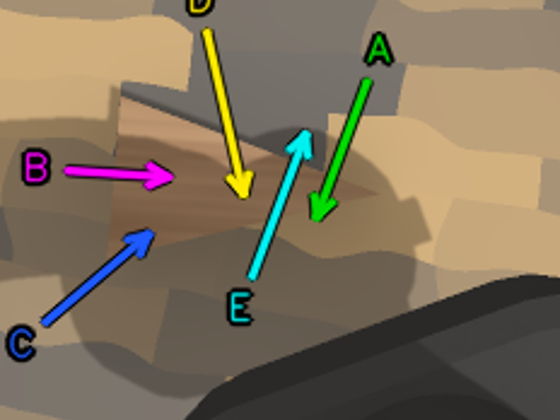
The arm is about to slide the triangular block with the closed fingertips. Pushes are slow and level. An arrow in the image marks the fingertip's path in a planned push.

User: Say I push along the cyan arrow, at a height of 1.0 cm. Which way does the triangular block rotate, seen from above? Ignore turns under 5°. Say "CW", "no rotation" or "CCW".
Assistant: CCW
